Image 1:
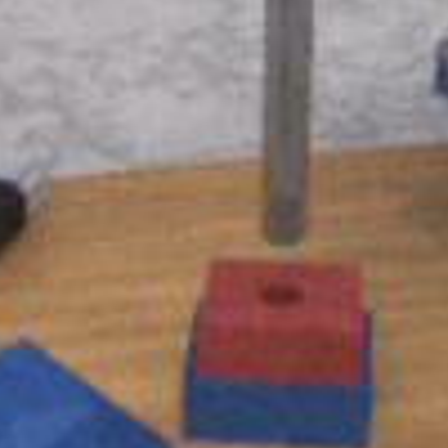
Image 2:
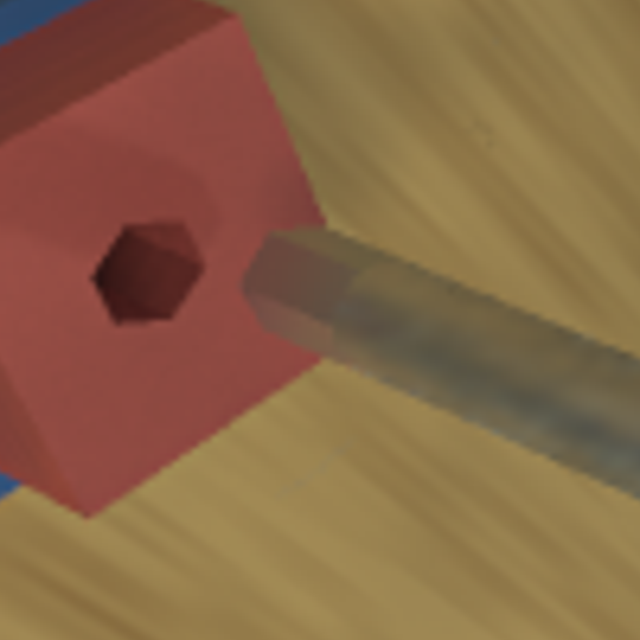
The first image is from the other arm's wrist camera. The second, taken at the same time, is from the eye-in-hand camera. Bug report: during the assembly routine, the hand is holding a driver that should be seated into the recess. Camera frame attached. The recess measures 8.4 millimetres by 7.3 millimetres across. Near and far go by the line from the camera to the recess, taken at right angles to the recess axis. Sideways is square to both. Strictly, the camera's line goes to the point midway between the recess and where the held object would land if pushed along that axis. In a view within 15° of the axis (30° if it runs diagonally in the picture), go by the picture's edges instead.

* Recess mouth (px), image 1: (281, 295)
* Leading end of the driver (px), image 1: (283, 239)
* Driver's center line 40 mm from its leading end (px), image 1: (288, 22)
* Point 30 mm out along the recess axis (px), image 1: (289, 139)
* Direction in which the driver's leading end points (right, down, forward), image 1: [-0.02, 0.79, 0.61]
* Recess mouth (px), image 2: (149, 272)
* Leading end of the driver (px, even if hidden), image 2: (288, 274)
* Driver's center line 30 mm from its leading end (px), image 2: (596, 409)
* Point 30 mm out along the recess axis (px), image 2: (448, 414)
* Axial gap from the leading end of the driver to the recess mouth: 9.0 mm
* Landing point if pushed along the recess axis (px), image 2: (203, 235)
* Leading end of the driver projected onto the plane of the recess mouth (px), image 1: (281, 283)
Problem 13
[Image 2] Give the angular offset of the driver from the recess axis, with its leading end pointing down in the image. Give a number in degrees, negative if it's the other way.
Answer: 1
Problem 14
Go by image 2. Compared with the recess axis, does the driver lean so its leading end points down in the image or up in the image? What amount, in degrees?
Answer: Down, 1 deg
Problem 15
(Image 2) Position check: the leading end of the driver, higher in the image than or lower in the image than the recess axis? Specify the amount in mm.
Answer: Higher, 3.8 mm
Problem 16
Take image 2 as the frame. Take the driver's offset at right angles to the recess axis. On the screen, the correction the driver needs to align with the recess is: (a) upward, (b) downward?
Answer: (b) downward
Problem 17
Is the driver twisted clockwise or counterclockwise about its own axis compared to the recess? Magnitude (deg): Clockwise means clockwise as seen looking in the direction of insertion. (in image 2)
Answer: Counterclockwise, 3 deg
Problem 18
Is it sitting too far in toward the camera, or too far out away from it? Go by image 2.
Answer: Too far out away from it
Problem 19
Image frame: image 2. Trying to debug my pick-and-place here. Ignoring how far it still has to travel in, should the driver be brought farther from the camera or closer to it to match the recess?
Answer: Closer
